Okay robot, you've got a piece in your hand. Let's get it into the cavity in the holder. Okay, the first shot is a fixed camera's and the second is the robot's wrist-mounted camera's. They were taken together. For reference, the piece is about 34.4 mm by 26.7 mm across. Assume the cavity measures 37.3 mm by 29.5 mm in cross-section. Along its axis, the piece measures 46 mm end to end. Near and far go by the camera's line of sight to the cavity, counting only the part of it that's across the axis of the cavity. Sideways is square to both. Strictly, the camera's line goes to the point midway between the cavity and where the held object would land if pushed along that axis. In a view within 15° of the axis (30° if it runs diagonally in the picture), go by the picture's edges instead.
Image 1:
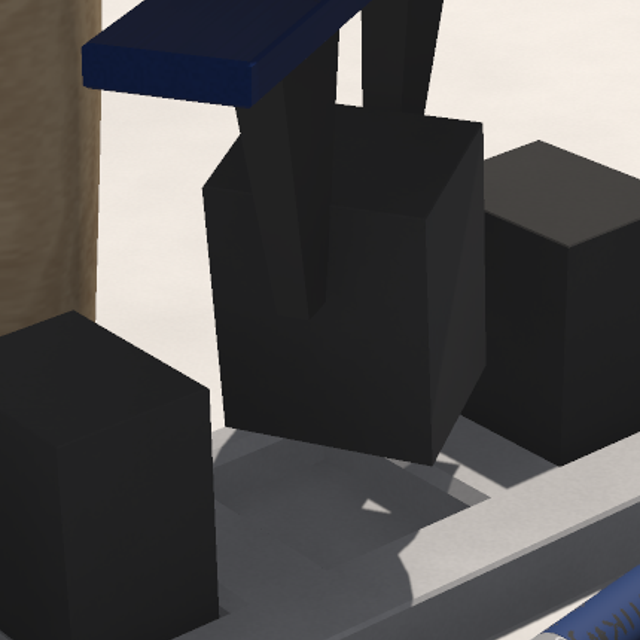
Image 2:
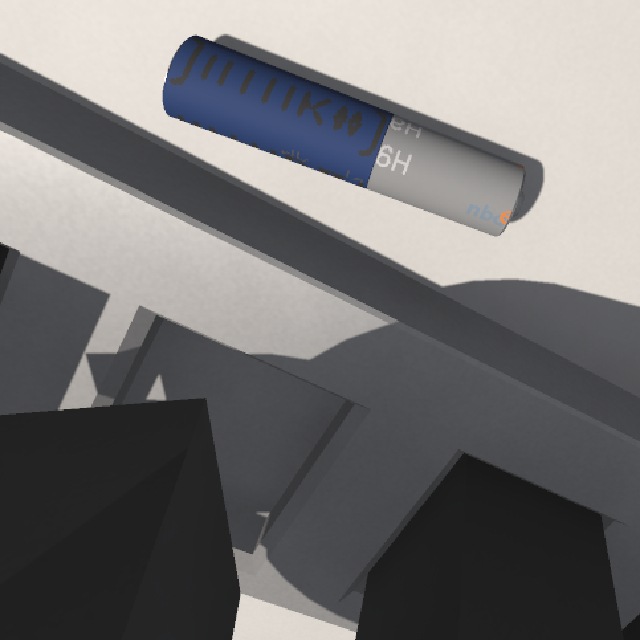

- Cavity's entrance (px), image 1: [325, 483]
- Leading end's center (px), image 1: [356, 397]
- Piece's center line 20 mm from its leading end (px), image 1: [350, 295]
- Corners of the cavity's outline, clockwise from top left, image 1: [183, 469], [322, 412], [473, 497], [328, 560]
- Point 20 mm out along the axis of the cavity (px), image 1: [323, 373]
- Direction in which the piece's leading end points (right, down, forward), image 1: [0.14, 0.76, 0.63]
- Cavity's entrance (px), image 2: [204, 457]
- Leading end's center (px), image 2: [111, 516]
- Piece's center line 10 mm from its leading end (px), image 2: [81, 585]
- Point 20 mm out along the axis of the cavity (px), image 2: [137, 579]
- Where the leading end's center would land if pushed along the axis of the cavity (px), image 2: [160, 440]
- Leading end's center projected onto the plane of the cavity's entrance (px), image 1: [356, 469]
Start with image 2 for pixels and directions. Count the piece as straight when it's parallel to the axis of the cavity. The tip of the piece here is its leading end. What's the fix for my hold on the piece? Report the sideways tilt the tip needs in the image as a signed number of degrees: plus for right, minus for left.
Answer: 8°
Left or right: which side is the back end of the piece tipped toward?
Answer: Right
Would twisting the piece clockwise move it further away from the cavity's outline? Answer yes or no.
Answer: No
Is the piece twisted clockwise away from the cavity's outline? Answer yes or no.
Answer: No
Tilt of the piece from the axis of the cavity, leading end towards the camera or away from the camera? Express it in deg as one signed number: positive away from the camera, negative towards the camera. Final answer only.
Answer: 6
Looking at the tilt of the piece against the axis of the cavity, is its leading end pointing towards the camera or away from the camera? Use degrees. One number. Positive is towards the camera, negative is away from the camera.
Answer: -6
